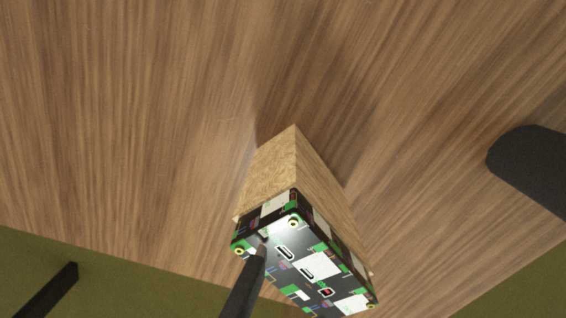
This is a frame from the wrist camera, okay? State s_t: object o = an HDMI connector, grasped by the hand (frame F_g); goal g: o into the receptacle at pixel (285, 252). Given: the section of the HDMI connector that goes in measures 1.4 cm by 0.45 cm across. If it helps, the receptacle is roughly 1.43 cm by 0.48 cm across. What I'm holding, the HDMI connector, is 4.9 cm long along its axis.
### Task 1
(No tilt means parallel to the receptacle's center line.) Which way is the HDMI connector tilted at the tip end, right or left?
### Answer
Right
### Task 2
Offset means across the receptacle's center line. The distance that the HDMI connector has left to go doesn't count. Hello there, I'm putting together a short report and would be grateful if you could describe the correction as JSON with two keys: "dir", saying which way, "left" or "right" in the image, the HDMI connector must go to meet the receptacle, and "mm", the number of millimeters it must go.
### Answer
{"dir": "right", "mm": 14}
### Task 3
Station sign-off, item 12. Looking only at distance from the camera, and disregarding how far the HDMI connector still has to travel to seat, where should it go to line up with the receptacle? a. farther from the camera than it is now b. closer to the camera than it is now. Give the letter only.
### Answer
a
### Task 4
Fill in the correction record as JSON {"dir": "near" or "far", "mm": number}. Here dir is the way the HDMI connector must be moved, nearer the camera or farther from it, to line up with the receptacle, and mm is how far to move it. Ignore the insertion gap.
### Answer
{"dir": "far", "mm": 7}
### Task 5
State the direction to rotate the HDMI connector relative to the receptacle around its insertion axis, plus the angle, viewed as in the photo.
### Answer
counterclockwise, 38°
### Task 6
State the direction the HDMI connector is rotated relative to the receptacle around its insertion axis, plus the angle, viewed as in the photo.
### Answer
clockwise, 38°
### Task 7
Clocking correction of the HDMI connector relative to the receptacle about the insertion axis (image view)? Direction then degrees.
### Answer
CCW 38 deg
